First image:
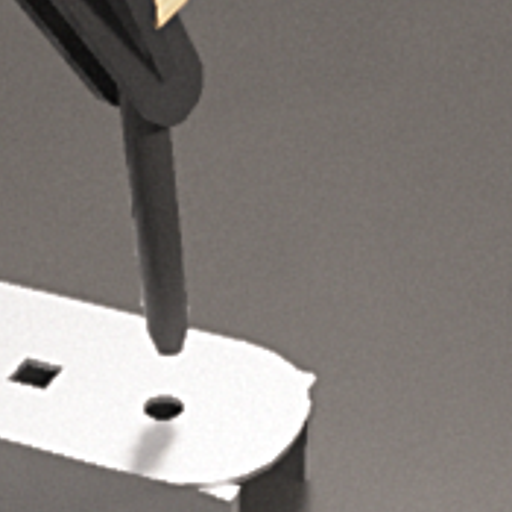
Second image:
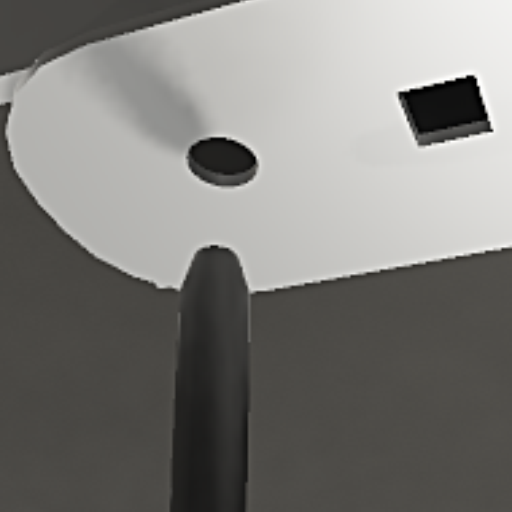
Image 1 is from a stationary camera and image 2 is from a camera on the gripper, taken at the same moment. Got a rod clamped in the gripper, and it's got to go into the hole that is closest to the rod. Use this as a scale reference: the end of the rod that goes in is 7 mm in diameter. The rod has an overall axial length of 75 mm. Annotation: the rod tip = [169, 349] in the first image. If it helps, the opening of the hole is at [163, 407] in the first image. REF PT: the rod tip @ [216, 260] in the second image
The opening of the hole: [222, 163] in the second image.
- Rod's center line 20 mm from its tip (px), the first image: [158, 237]
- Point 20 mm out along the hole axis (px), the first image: [160, 301]
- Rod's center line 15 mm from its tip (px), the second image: [212, 391]
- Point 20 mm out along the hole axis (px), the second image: [206, 336]
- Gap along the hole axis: 10.3 mm
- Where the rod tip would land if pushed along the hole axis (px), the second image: [224, 174]
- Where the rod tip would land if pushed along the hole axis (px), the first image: [171, 402]
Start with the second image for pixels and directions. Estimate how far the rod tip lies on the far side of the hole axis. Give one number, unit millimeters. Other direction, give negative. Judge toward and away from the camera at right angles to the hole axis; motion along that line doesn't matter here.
+1.7
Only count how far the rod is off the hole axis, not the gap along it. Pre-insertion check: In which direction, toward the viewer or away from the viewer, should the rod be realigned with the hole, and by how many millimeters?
Toward the viewer, 1.7 mm
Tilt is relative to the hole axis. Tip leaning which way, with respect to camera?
Away from the camera.
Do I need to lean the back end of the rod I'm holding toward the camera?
No.
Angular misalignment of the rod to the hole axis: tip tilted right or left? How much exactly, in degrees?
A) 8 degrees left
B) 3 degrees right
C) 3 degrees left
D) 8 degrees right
C
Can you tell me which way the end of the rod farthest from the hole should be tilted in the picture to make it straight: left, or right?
Left
